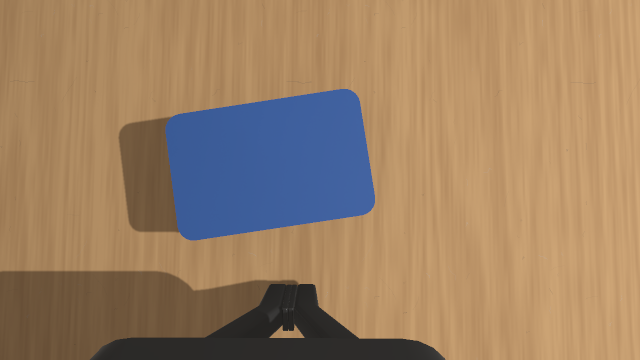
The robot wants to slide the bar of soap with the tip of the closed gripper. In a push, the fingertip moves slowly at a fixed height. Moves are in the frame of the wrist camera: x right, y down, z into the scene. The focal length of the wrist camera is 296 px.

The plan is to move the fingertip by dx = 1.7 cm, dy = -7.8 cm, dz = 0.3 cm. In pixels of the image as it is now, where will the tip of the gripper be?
[326, 142]

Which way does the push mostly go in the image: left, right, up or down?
up

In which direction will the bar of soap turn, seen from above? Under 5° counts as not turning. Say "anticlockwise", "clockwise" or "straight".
anticlockwise

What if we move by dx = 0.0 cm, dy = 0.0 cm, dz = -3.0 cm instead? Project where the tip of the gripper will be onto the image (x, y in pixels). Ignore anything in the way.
[284, 322]

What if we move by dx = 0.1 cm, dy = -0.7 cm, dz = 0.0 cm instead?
[293, 281]

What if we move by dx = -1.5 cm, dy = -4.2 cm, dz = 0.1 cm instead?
[263, 210]
